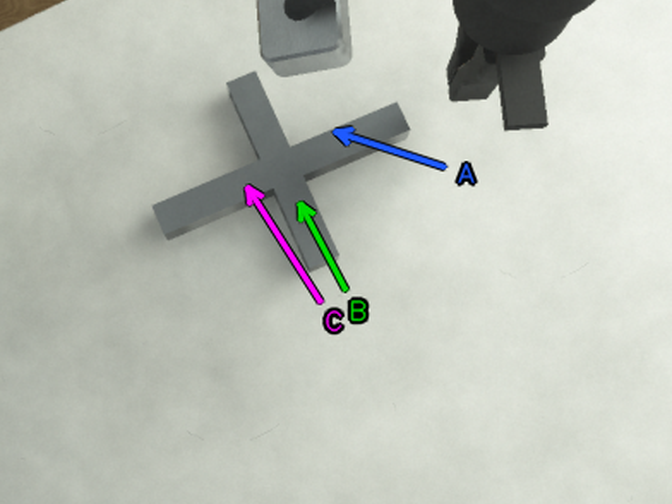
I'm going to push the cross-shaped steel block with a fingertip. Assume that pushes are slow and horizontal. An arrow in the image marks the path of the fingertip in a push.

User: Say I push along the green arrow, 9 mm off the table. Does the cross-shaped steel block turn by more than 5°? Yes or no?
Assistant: No
